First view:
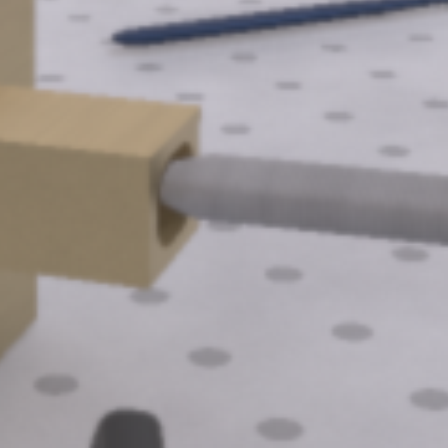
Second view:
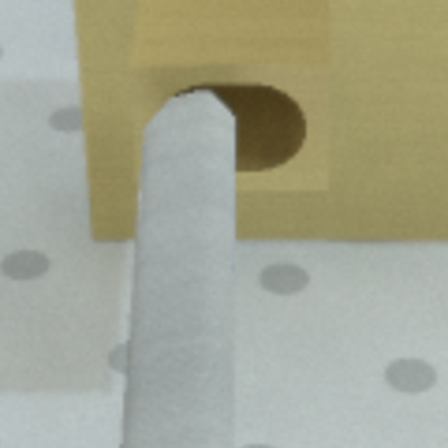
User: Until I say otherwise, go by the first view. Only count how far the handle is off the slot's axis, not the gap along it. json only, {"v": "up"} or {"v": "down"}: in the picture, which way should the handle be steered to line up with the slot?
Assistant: {"v": "down"}
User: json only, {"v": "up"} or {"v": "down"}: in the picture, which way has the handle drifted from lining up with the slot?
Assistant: {"v": "up"}
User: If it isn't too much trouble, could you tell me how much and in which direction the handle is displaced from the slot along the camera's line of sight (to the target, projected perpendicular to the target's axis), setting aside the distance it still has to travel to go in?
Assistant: 4.4 mm toward the camera
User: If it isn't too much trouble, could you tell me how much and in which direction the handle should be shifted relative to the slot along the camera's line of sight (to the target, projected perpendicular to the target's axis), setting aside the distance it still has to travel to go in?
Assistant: 4.4 mm away from the camera
